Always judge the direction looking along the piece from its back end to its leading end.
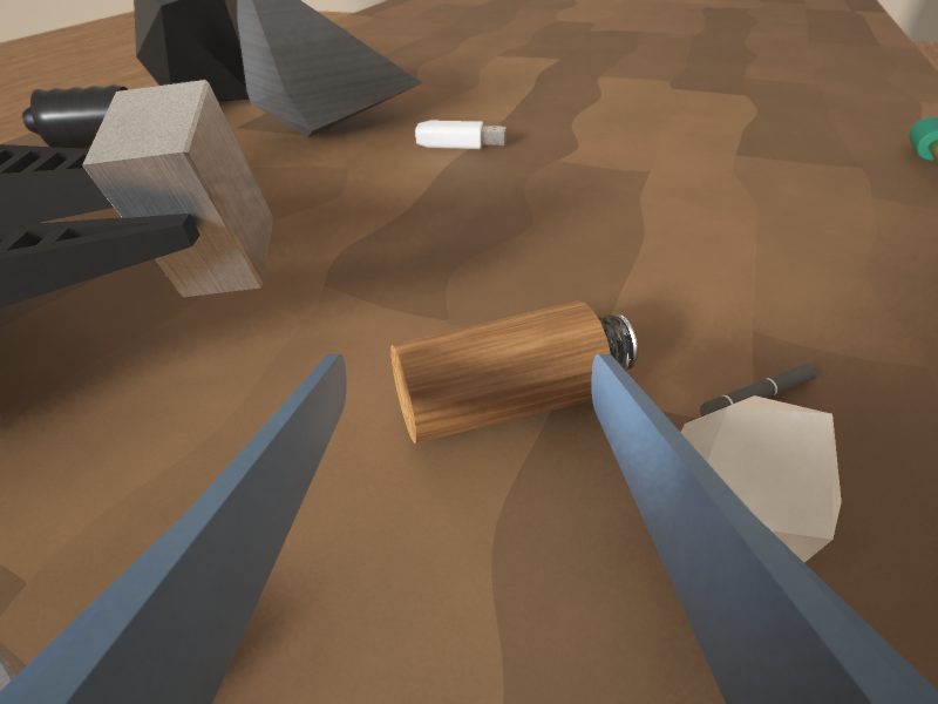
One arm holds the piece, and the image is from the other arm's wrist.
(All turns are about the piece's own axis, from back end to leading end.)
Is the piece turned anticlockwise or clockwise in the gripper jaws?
clockwise
